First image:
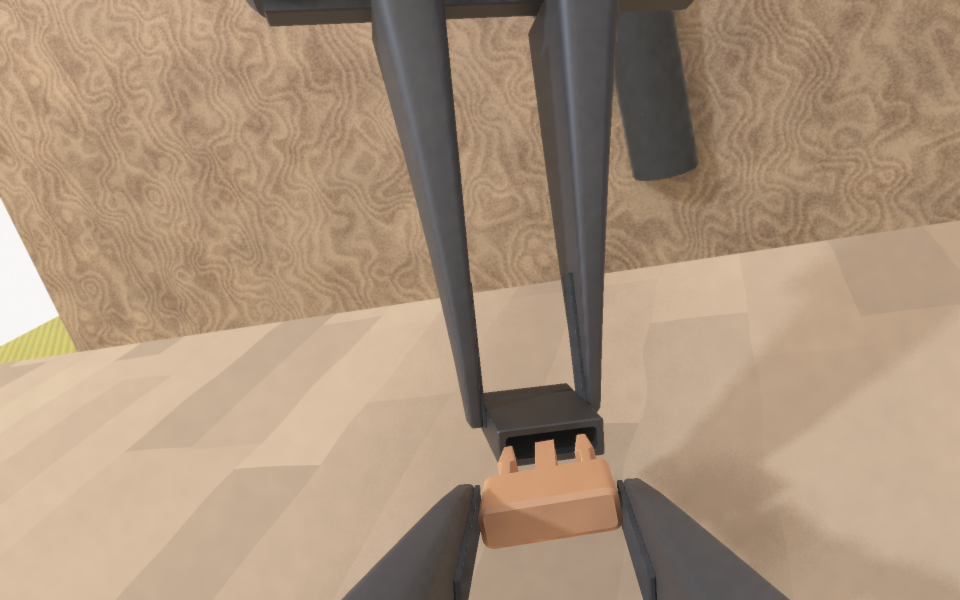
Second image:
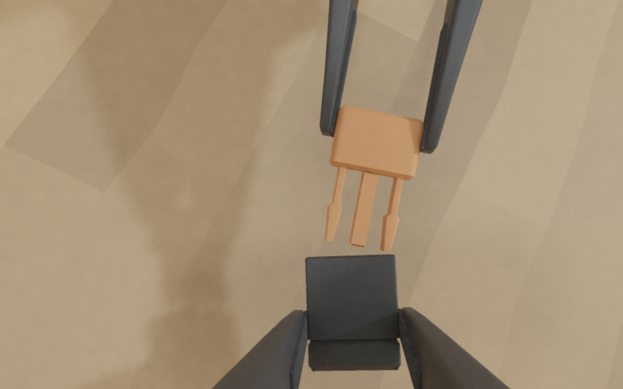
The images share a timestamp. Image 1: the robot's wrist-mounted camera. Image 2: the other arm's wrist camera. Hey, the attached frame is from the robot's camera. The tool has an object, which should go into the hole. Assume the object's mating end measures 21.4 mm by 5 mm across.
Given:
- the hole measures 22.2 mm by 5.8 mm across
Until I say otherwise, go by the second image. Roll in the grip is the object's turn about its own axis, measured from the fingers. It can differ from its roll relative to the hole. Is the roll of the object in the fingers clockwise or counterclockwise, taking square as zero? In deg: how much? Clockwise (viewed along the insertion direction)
8 degrees counterclockwise
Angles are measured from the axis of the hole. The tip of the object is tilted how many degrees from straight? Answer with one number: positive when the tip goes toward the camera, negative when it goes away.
-5°
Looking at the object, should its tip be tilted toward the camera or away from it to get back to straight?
toward
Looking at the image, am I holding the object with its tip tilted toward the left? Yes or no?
Yes
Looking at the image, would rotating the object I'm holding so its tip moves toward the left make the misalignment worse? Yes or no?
Yes
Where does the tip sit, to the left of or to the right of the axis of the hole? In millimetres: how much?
2.2 mm right
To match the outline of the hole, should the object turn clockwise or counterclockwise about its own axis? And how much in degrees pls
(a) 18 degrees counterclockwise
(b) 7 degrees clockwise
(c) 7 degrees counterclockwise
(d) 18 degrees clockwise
b
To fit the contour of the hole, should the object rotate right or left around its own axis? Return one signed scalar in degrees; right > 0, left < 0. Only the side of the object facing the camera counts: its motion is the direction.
-7
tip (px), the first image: [546, 450]
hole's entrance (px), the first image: [552, 443]
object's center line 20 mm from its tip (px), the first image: [547, 481]
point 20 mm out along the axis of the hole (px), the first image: [576, 477]
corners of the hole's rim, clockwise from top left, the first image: [505, 437], [596, 425], [597, 448], [506, 461]
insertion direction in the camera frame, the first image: [-0.16, -0.16, 0.97]
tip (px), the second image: [356, 245]
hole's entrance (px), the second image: [349, 255]
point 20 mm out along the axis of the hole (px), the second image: [346, 188]
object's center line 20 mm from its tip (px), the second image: [369, 179]
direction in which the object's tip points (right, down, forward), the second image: [-0.19, 0.98, -0.02]
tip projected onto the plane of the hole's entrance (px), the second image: [357, 255]
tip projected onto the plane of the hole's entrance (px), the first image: [543, 446]
